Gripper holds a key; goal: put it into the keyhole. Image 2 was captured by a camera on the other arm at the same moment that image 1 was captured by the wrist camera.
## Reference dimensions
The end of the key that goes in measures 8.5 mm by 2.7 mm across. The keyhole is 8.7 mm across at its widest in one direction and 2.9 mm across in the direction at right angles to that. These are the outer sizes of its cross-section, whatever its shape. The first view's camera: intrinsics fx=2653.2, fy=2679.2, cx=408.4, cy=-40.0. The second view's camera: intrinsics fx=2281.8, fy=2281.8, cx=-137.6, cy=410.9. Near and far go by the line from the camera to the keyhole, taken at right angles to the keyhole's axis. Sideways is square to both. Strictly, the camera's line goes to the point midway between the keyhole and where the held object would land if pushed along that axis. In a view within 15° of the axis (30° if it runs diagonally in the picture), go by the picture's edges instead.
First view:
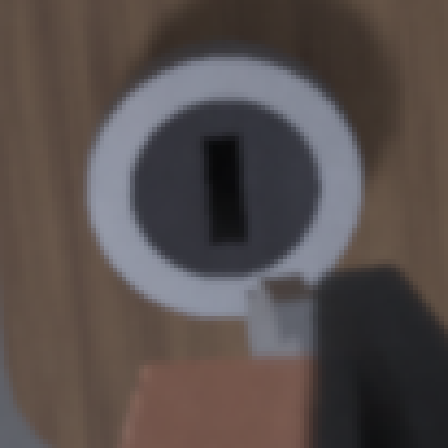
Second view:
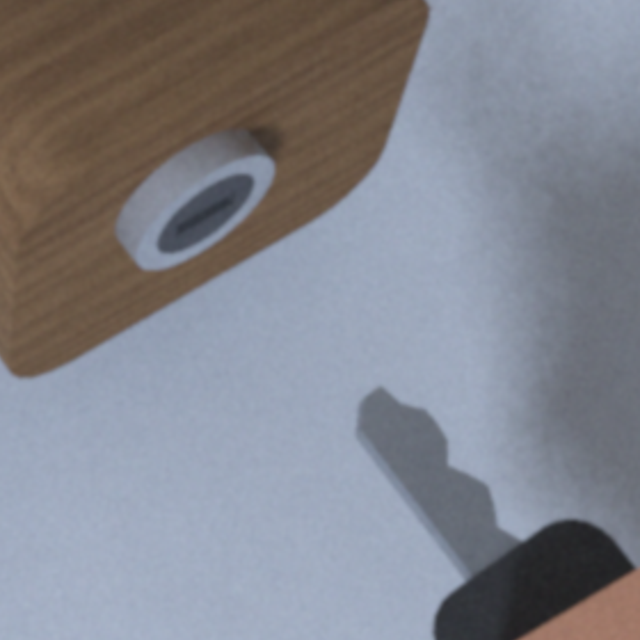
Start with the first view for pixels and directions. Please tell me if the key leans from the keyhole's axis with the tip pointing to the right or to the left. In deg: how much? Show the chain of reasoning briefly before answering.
Tip at (266, 306)
10 mm back along its center line: (299, 360)
If it were straight, that would be at (274, 370)
The difference has a component of 26.0 px to the right
At about 16.5 px/mm, that's 26.0 / 16.5 = 1.6 mm
Its rear end leans asin(1.6 / 10) = 9° that way, so its tip points to the left
Final answer: left, 9°

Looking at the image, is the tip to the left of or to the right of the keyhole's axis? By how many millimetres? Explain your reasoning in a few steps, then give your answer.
Tip at (266, 306), keyhole at (225, 189)
Gap along the axis ≈ 29.8 mm
Pushed straight in, it lands at (247, 150)
Its miss has a component of 25.9 px to the right
Scale that way ≈ 13.33 px/mm
Offset = 25.9 / 13.33 = 1.9 mm
Final answer: right, 1.9 mm

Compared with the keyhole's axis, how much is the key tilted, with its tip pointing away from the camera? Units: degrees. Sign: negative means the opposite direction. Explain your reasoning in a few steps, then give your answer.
Tip at (266, 306)
10 mm back along its center line: (299, 360)
If it were straight, that would be at (274, 370)
The difference has a component of 6.7 px nearer to the camera
At about 15.33 px/mm, that's 6.7 / 15.33 = 0.4 mm
Its rear end leans asin(0.4 / 10) = 2° that way, so its tip points further from the camera
Final answer: 2

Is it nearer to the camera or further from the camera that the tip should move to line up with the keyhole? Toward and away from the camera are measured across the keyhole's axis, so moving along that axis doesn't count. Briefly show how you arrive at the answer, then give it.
The first view: tip at (266, 306), keyhole at (225, 189)
The second view: tip at (370, 394), keyhole at (205, 213)
Let g be the gap along the axis, d the offset away from the first view's camera, and s the offset to the right in the first view
s ≈ 1.9 mm
In the first view it looks 7.6 mm out along the axis: 0.35 g + 0.94 d - 0.01 s = 7.6
In the second view it looks 28.9 mm out along the axis: 0.94 g - 0.12 d + 0.33 s = 28.9
Solving: g = 29.7 mm, d = -3.0 mm
Final answer: further

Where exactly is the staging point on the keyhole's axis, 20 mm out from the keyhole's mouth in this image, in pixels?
(235, 292)

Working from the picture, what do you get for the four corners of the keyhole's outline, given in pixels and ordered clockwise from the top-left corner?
(202, 136), (241, 133), (248, 242), (209, 245)

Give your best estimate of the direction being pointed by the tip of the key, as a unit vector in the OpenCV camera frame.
[-0.25, -0.20, 0.95]

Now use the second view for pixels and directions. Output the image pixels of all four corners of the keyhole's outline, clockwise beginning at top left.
(177, 224), (235, 191), (233, 203), (175, 236)

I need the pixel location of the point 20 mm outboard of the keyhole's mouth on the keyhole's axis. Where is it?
(302, 337)

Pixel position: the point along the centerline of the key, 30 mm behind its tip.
(528, 599)

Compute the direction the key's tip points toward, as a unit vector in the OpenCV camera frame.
[-0.57, -0.80, 0.21]

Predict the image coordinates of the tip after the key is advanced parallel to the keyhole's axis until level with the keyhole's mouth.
(223, 209)
